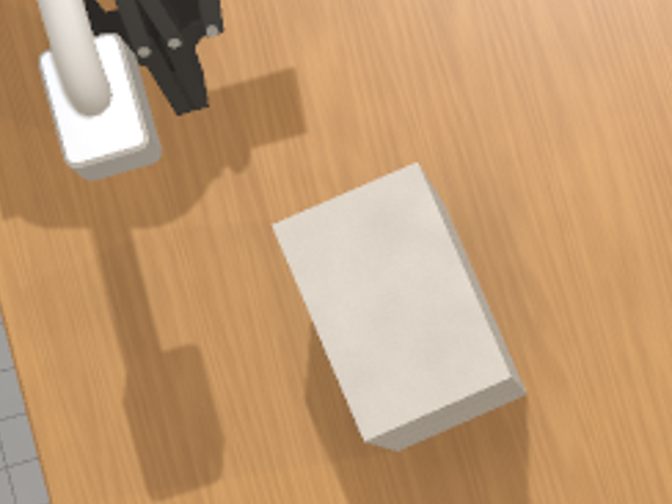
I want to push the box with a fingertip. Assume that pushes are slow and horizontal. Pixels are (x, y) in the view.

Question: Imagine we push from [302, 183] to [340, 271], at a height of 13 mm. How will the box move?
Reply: It slides, and turns counterclockwise by about 10° (seen from above).
